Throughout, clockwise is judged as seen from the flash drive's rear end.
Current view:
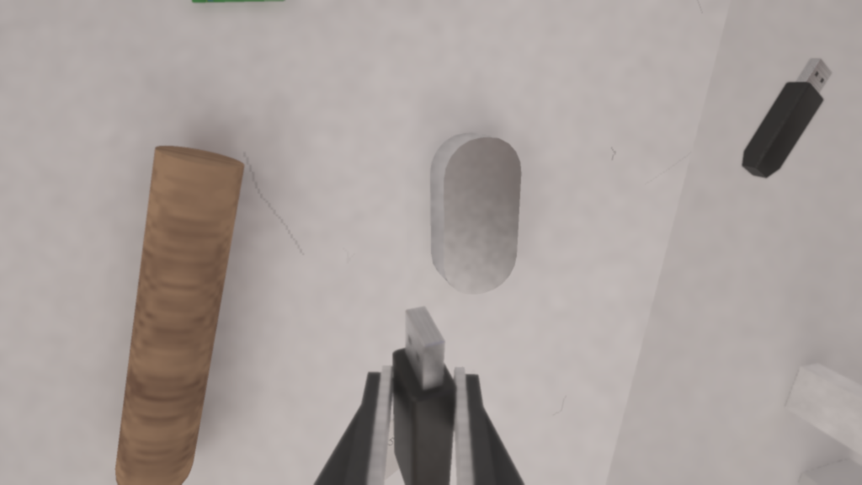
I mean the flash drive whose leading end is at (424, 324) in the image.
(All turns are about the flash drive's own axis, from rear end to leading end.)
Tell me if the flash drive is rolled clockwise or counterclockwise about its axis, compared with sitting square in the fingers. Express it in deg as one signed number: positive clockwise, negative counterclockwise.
20

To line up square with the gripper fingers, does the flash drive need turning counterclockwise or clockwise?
counterclockwise

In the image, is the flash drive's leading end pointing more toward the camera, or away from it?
toward
